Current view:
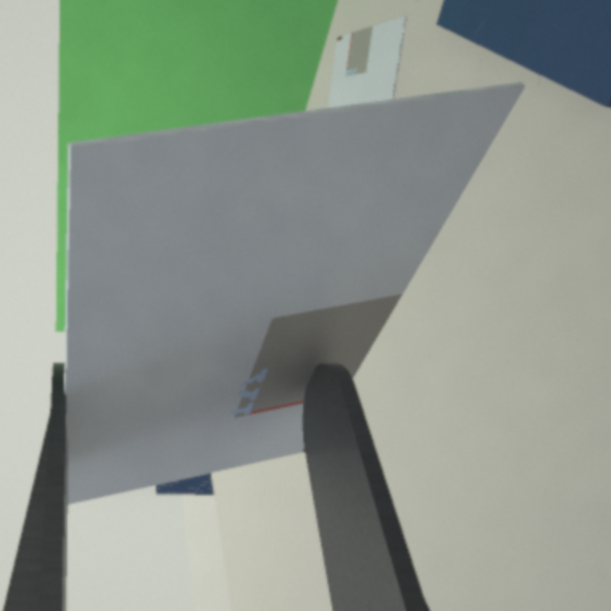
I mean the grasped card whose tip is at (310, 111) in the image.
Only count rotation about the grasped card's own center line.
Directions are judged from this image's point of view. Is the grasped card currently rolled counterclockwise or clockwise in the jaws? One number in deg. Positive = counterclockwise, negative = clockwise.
+14
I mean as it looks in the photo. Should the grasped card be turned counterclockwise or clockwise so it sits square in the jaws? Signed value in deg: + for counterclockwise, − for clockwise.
-14
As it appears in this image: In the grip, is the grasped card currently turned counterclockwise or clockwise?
Counterclockwise
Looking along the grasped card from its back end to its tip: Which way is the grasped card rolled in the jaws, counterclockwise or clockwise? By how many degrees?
14° clockwise
